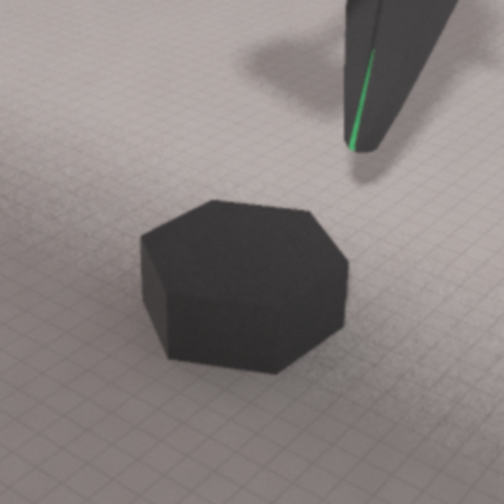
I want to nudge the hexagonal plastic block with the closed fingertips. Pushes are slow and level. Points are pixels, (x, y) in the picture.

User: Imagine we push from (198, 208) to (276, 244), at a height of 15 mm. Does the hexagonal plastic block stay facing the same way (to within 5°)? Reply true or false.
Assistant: false

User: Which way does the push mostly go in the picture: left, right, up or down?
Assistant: right
